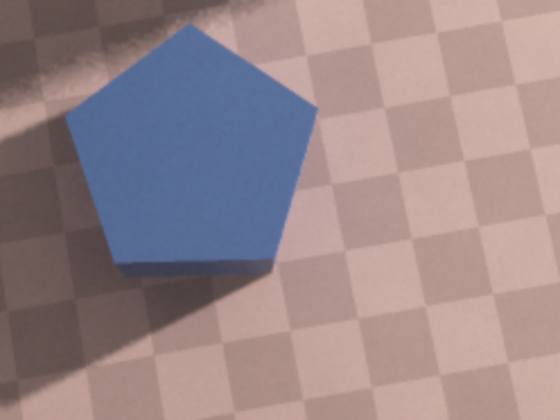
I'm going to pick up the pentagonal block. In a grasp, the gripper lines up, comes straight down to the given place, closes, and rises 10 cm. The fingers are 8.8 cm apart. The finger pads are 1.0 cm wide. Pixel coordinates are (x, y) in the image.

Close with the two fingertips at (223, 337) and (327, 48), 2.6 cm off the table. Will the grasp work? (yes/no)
yes
